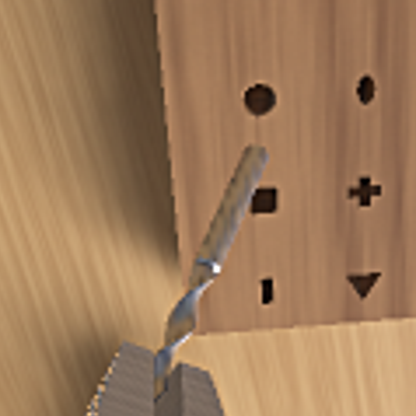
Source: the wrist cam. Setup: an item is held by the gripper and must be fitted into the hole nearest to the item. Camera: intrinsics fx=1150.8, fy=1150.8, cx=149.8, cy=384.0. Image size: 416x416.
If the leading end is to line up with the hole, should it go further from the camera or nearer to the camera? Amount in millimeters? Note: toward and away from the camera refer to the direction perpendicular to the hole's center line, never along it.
nearer, 3 mm
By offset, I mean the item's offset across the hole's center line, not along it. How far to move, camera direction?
3 mm toward the camera.
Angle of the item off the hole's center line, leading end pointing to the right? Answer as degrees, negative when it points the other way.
25
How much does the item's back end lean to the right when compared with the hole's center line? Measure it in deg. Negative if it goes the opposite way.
-25
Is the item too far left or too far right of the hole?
left
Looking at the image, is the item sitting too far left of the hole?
Yes
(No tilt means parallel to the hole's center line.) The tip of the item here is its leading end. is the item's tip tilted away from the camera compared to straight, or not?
no
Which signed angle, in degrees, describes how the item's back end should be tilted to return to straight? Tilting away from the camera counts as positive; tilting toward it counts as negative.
-17°
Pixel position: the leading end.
(257, 152)
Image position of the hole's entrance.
(258, 99)
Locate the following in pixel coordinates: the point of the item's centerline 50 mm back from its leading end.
(164, 362)
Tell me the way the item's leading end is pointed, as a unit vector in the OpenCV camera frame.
[0.36, -0.80, 0.49]
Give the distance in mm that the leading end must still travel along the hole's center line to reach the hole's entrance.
18 mm
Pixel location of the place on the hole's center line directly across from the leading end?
(265, 137)
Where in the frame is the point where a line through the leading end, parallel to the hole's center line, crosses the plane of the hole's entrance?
(251, 114)
